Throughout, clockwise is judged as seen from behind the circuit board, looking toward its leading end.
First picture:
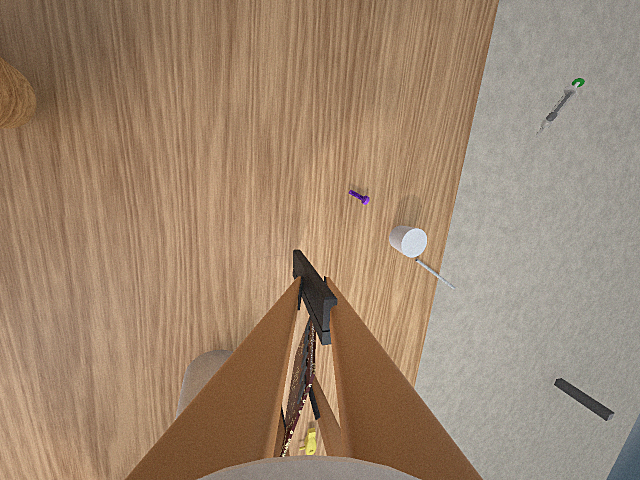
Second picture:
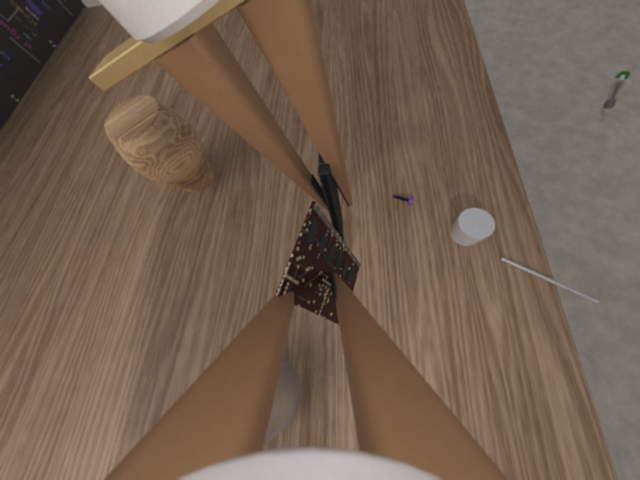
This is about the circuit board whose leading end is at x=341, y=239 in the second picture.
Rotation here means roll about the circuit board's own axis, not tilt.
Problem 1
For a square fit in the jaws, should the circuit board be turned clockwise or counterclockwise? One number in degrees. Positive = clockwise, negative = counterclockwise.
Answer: +27
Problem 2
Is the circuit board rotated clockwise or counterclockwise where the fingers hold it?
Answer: counterclockwise
